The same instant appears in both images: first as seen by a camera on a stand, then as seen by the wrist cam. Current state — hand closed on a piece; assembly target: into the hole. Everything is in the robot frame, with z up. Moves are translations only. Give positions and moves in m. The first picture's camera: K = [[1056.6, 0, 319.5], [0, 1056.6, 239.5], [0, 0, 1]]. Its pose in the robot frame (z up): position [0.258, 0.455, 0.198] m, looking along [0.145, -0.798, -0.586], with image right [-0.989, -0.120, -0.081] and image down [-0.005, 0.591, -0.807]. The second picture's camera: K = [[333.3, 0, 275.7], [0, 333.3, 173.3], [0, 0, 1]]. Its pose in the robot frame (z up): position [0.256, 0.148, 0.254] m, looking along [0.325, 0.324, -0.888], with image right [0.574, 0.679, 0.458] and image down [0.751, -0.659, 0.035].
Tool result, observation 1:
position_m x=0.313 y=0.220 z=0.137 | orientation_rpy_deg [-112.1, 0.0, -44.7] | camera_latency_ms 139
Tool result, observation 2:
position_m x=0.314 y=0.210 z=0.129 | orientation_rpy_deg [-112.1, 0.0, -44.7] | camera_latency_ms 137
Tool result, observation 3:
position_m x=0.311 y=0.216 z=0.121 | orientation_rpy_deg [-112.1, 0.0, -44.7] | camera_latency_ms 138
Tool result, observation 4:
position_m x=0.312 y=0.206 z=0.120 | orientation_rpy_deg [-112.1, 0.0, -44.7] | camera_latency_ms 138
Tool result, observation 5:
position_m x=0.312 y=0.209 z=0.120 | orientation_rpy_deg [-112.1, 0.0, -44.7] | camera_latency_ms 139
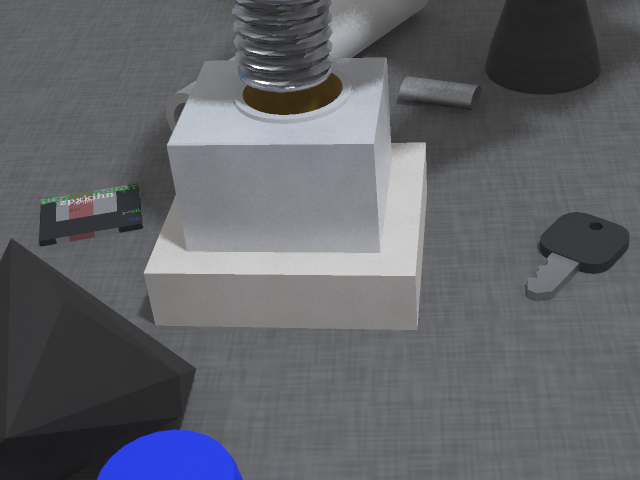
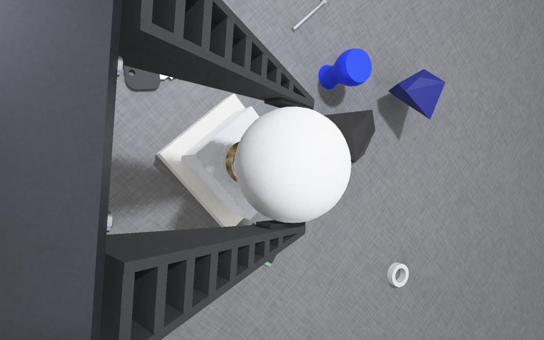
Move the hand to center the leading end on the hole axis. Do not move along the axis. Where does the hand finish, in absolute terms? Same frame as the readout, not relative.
x=0.310 y=0.209 z=0.120
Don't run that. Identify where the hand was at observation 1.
x=0.313 y=0.220 z=0.137
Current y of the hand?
0.209 m
